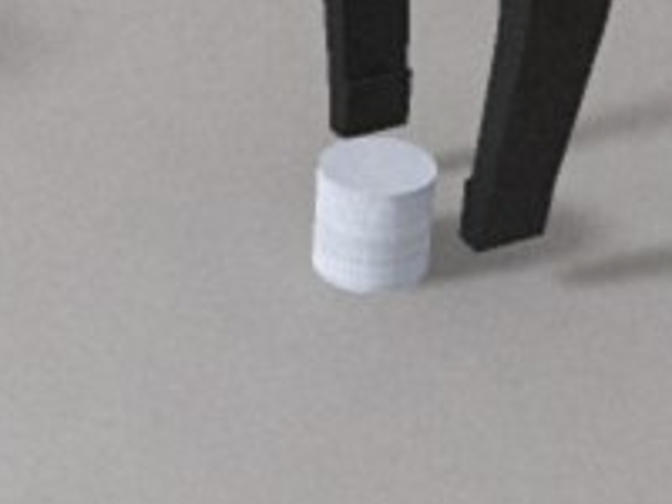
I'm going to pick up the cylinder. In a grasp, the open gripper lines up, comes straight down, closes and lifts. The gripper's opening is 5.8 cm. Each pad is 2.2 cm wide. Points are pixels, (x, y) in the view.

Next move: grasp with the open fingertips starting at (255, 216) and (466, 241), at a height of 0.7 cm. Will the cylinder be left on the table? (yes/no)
no
